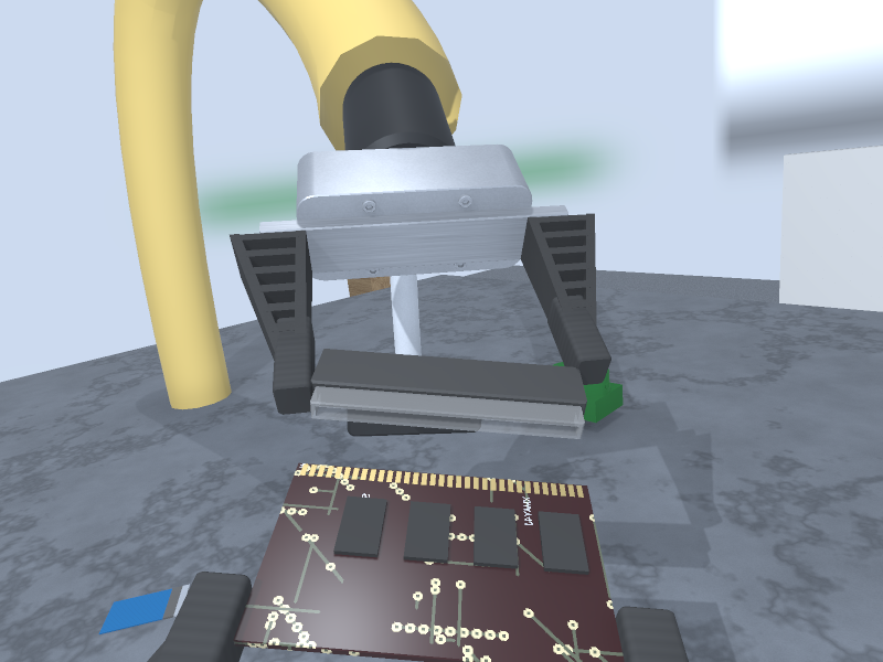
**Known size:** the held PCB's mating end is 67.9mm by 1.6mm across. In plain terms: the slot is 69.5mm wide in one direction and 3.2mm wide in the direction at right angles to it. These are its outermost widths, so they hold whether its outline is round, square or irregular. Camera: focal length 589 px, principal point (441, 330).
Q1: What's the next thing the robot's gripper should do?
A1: It's lined up and straight, so push it straight in.
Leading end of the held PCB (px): (442, 476)
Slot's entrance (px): (446, 421)
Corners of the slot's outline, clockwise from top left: (315, 406), (579, 426), (576, 436), (315, 416)
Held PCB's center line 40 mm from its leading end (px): (429, 640)
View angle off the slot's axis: 40°
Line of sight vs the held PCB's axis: 45°
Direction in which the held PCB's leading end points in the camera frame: [0.05, -0.52, 0.85]
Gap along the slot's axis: 19.8 mm
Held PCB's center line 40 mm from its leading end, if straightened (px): (429, 640)
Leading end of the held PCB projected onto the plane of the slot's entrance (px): (446, 421)
